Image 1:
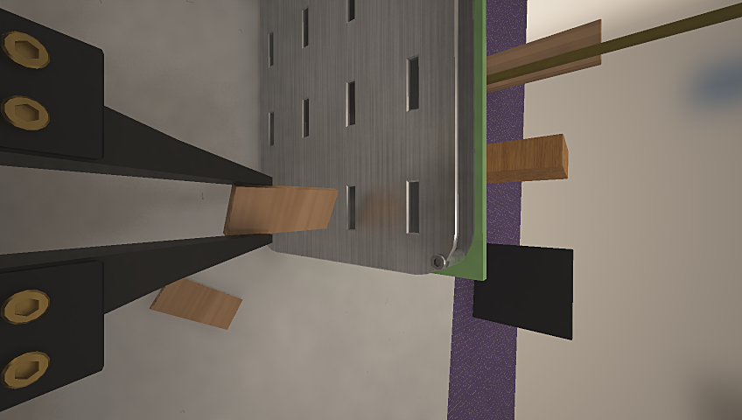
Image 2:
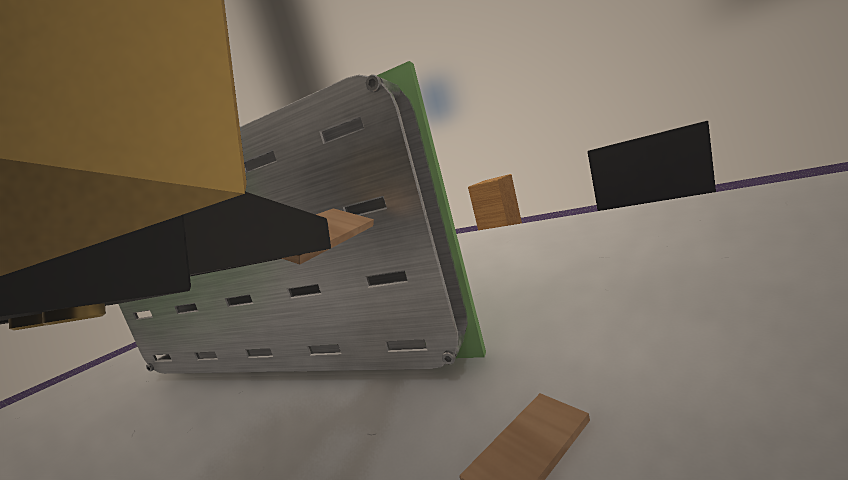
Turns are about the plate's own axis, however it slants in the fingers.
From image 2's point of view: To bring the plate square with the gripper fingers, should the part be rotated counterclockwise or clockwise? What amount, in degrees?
26.3° counterclockwise

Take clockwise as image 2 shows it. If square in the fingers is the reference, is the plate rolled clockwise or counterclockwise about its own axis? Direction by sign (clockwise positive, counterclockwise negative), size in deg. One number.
26.3

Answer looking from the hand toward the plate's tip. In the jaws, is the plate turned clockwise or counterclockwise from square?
clockwise
